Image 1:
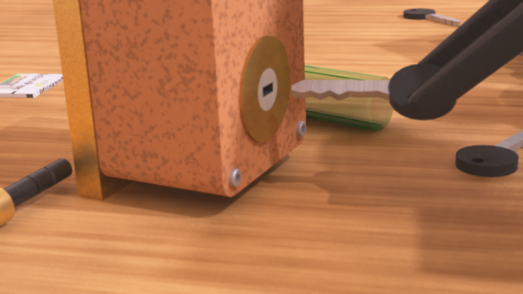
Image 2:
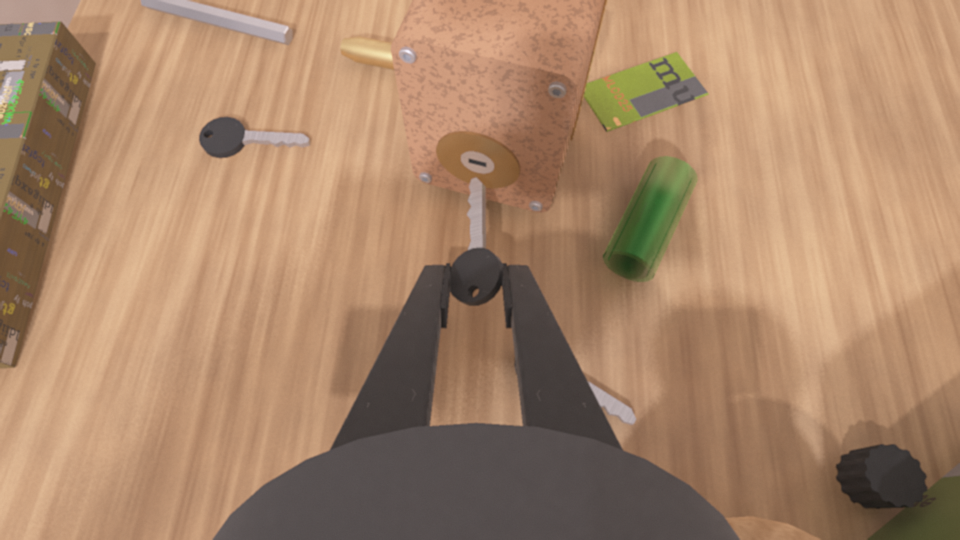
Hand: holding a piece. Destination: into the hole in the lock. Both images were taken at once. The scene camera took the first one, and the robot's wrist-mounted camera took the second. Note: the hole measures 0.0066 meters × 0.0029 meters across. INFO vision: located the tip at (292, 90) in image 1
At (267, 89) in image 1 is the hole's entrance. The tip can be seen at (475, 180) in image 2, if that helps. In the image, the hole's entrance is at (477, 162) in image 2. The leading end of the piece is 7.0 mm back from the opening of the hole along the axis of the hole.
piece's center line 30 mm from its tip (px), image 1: (398, 91)
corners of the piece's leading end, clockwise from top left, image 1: (291, 85), (292, 91), (292, 96), (291, 89)
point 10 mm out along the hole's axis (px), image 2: (469, 185)
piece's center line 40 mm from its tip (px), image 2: (475, 286)
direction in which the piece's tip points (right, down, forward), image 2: [0.00, -0.91, 0.41]
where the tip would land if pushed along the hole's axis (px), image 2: (481, 163)
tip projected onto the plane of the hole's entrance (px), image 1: (270, 88)

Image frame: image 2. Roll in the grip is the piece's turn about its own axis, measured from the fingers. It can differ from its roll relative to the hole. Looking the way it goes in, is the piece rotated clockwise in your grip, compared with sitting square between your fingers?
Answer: No

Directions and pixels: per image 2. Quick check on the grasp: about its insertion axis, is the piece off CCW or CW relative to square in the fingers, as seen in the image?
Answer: CCW

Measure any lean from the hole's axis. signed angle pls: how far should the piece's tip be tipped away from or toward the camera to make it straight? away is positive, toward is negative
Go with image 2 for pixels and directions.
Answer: -4°

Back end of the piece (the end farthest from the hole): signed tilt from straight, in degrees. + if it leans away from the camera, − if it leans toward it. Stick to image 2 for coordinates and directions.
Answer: -4°

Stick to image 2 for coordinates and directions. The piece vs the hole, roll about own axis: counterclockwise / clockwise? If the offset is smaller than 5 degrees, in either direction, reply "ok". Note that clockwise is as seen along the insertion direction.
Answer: counterclockwise

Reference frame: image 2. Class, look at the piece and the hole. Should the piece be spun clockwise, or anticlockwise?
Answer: clockwise

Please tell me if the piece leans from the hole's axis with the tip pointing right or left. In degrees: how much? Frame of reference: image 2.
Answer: left, 16 degrees

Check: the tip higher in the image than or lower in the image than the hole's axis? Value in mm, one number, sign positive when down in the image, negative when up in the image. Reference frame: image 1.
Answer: -0.4
